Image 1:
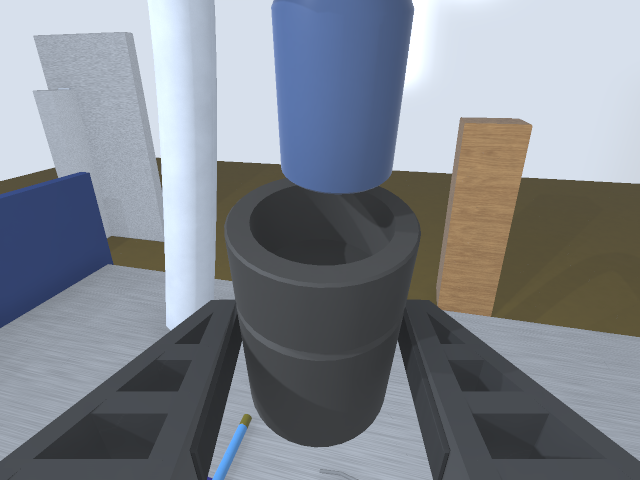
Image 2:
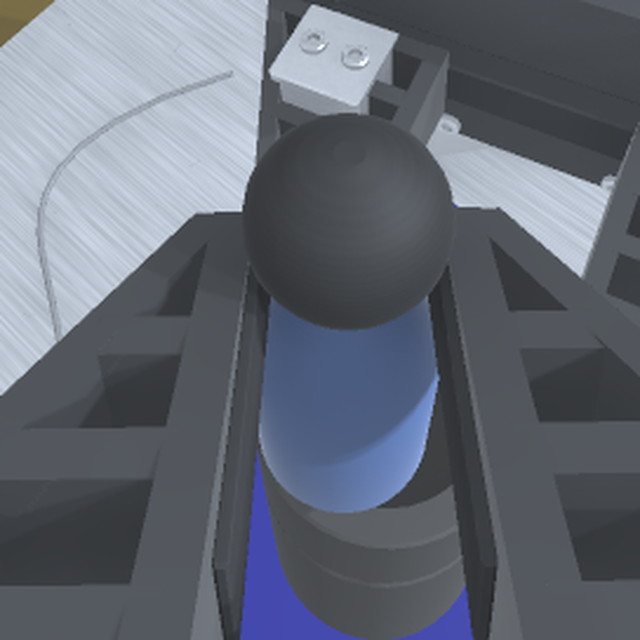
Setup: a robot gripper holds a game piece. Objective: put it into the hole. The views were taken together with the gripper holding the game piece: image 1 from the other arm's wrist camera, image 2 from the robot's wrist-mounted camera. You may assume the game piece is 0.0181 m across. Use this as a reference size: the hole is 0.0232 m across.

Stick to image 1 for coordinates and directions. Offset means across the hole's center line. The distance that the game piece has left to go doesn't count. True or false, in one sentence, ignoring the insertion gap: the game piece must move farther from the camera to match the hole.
False, it must not move farther from the camera.
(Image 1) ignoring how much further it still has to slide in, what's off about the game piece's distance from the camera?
it's too far
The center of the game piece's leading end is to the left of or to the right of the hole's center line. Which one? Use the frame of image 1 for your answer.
right
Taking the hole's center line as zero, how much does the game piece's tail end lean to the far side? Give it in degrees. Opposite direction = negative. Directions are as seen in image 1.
0
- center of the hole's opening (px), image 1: [322, 217]
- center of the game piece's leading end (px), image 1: [336, 167]
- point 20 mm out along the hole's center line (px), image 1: [326, 87]
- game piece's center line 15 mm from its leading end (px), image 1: [340, 70]
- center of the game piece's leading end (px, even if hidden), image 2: [342, 425]
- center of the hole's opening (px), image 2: [384, 402]
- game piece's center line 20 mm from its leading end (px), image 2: [344, 338]
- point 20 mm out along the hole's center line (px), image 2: [390, 319]
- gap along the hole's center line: 5.6 mm
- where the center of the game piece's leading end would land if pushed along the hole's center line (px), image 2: [342, 445]
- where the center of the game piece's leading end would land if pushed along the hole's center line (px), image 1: [335, 197]
